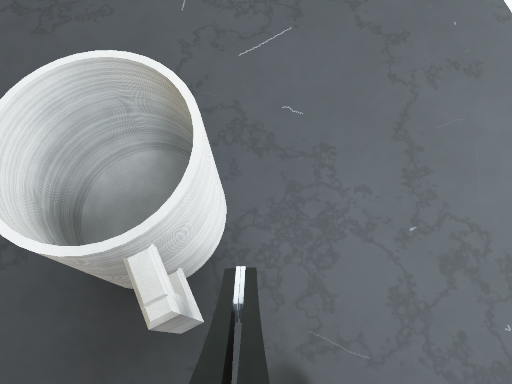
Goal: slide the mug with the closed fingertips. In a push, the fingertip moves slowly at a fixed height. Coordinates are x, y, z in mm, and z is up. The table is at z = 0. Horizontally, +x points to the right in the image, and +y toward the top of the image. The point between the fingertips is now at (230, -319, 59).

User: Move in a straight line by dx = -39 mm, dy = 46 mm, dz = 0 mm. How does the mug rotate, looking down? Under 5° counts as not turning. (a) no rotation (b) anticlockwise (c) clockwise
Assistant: b

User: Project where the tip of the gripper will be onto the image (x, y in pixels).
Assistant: (155, 171)

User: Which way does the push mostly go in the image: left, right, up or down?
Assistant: up

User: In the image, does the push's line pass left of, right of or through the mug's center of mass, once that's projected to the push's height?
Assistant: Right of it
